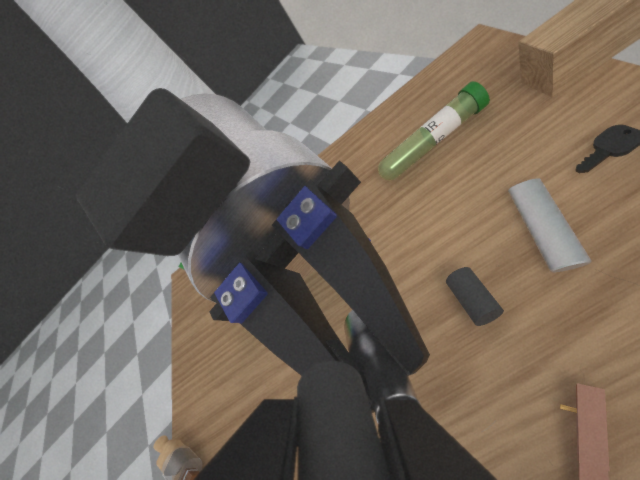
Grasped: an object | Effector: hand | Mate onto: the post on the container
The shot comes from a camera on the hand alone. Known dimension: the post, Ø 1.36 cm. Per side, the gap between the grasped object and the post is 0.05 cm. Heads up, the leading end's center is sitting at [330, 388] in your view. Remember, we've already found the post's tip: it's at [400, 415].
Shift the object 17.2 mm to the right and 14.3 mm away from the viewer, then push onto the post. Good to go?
Not yet. Tilt the object's rear end 2 degrees to the left and 4 degrees toward the viewer, pivoting on its leading end. Then make that move, and slide it straight on.

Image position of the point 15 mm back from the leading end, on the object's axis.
[337, 438]

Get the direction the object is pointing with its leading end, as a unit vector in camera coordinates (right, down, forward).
[-0.08, -0.29, 0.95]

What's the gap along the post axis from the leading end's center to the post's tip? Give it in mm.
1.0 mm

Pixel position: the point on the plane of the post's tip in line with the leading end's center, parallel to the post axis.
[329, 385]
